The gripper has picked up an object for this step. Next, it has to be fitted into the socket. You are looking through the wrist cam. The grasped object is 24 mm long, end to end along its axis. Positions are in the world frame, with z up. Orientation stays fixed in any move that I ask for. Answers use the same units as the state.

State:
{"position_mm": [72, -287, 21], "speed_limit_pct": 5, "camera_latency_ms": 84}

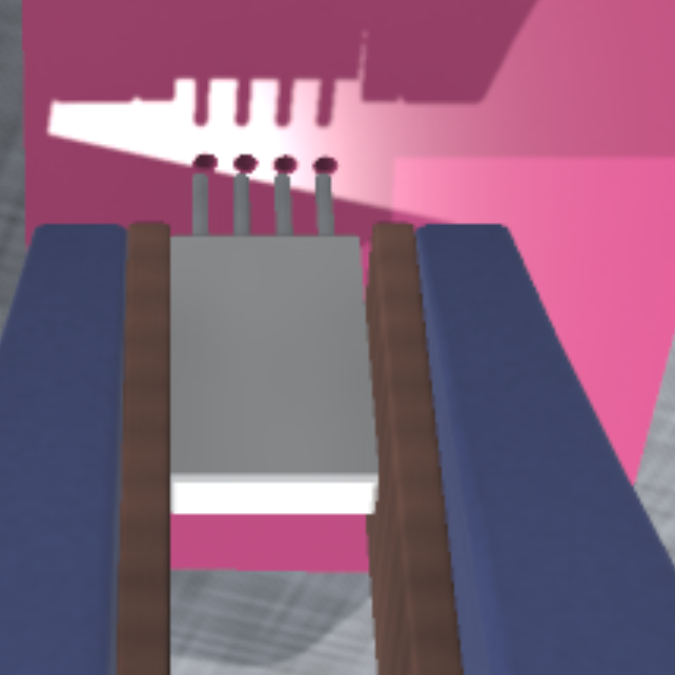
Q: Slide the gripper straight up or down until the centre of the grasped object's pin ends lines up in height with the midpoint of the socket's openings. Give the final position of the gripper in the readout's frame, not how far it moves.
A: [72, -287, 18]
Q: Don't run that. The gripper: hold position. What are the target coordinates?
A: [72, -287, 21]
